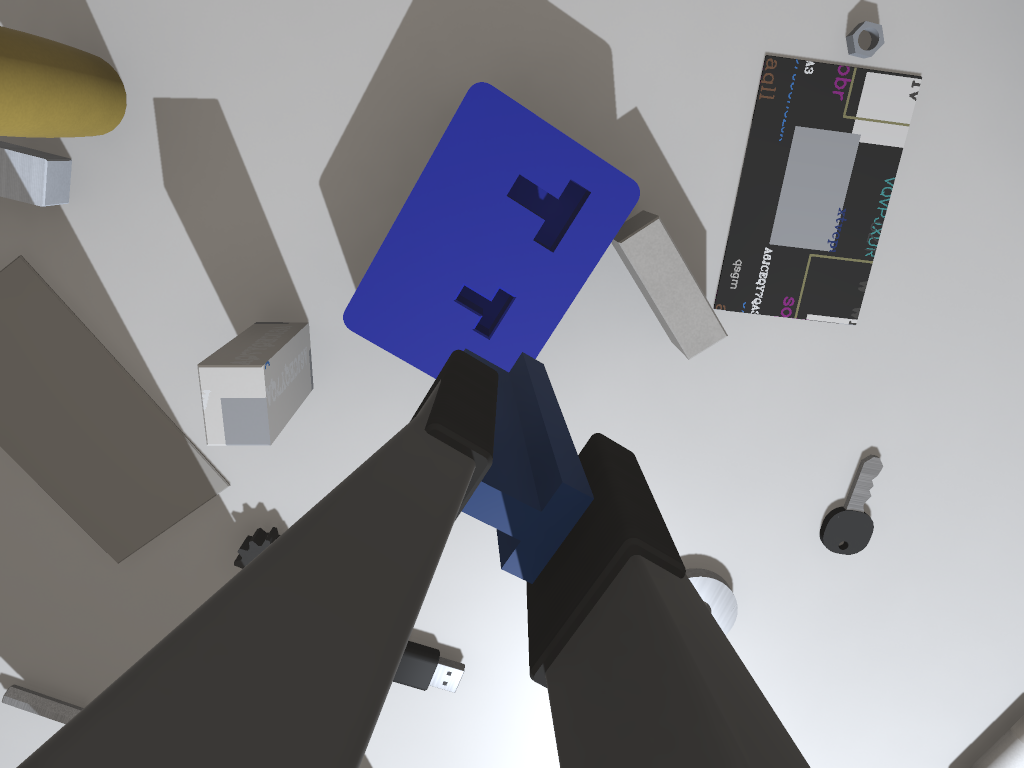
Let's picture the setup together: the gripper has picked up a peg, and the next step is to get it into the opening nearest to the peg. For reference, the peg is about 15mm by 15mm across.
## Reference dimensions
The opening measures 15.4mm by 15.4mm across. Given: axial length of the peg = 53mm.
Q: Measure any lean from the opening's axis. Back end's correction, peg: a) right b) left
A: b
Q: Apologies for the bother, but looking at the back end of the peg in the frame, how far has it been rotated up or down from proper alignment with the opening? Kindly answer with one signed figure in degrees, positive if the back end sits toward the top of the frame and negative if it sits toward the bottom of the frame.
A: -3.2°
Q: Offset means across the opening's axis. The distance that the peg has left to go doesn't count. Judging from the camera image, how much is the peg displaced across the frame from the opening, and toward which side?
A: 3.1 mm toward the right
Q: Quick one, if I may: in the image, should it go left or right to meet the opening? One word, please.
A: left
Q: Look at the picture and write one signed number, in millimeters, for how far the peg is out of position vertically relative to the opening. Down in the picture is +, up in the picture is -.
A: -3.8 mm
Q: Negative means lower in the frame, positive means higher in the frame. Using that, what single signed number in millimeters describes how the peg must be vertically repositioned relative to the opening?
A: -3.8 mm
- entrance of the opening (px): (480, 305)
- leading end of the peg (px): (491, 376)
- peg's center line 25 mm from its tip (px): (500, 428)
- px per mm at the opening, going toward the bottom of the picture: 3.1
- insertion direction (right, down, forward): [-0.03, -0.30, 0.95]
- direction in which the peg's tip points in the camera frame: [-0.08, -0.35, 0.93]
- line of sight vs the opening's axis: 11.4 deg
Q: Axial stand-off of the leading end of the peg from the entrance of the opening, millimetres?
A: Can't tell exactly from nearly end-on: probably 81 to 106 mm. A look from the side would settle it.
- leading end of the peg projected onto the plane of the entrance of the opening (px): (490, 293)
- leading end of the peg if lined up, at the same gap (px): (476, 394)
